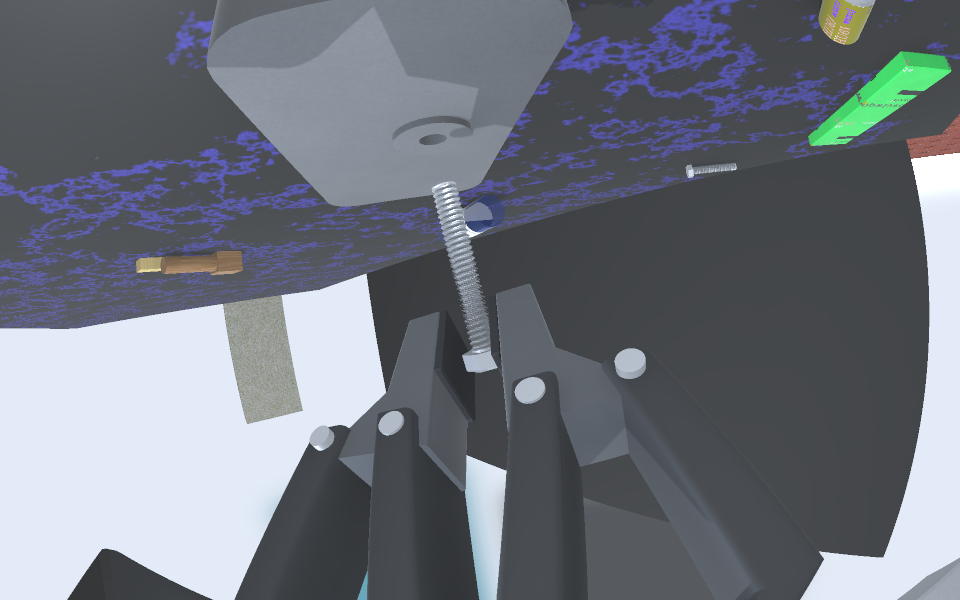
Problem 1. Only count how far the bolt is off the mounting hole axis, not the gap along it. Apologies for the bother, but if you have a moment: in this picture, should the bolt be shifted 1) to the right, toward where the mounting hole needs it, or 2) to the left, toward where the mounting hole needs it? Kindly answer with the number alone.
2
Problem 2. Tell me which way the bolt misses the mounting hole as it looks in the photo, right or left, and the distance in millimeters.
Right, 1.0 millimeters
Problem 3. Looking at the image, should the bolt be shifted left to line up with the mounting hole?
Yes
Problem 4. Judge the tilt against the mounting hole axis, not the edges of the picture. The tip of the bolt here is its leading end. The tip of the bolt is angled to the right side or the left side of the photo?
It is angled to the left side.
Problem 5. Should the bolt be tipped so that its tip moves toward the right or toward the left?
Its tip should move toward the right.
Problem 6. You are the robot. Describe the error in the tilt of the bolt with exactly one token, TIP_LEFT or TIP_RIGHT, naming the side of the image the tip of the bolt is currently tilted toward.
TIP_LEFT
